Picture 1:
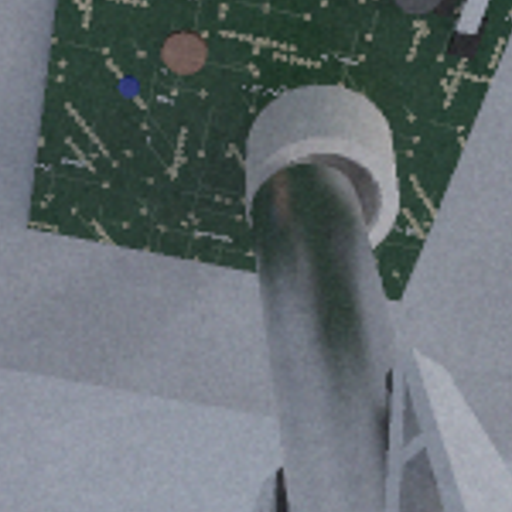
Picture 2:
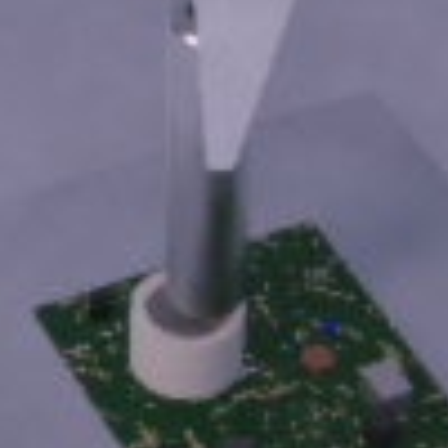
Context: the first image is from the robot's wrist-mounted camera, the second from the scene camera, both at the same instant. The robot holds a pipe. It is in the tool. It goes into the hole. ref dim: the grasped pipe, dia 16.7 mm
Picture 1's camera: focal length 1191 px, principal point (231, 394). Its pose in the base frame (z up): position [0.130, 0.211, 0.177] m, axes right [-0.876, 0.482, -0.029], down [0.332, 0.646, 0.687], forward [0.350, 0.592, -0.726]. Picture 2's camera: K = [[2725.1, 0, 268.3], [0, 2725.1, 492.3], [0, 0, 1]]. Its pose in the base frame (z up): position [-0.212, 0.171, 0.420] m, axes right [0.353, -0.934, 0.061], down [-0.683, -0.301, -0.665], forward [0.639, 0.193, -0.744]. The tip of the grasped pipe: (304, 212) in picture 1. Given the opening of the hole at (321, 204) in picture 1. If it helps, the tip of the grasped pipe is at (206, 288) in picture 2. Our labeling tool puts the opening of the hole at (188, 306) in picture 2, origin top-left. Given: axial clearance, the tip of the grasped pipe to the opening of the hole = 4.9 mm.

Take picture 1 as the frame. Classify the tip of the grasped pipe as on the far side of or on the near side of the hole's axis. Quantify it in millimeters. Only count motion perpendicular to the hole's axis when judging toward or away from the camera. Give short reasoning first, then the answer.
Picture 1: tip at (304, 212), hole at (321, 204)
Picture 2: tip at (206, 288), hole at (188, 306)
Let g be the gap along the axis, d the offset away from picture 1's camera, and s the offset to the right in picture 1
s ≈ -2.7 mm
In picture 1 it looks 1.0 mm out along the axis: 0.57 g + 0.82 d + 0.01 s = 1.0
In picture 2 it looks 3.4 mm across the axis (right is positive): -0.72 d - 0.69 s = 3.4
Solving: g = 4.9 mm, d = -2.1 mm
=> 2.1 mm to the near side
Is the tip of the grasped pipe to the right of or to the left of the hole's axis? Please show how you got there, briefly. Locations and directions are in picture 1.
Tip at (304, 212), hole at (321, 204)
Gap along the axis ≈ 4.9 mm
Pushed straight in, it lands at (304, 193)
Its miss has a component of 17.2 px left
Scale that way ≈ 6.46 px/mm
Offset = 17.2 / 6.46 = 2.7 mm
=> Left
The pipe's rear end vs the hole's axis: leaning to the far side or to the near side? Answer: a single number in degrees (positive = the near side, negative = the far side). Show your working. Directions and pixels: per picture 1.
If it were straight, the pipe would be seen about 35° from end-on
It's seen about 32° from end-on
Its rear end leans 35 - 32 = 3° to the near side, so its tip points to the far side
=> 3
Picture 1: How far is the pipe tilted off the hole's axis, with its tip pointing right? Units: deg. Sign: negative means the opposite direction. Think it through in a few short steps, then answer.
Tip at (304, 212)
50 mm back along its center line: (348, 432)
If it were straight, that would be at (311, 449)
The difference has a component of 38.3 px right
At about 8.34 px/mm, that's 38.3 / 8.34 = 4.6 mm
Its rear end leans asin(4.6 / 50) = 5° that way, so its tip points left
=> -5
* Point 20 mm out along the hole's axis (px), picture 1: (325, 284)
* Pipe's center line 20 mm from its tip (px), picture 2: (207, 224)
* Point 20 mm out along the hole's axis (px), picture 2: (192, 235)
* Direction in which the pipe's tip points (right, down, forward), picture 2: [-0.03, 0.59, 0.81]
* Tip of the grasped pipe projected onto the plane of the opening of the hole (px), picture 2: (205, 305)
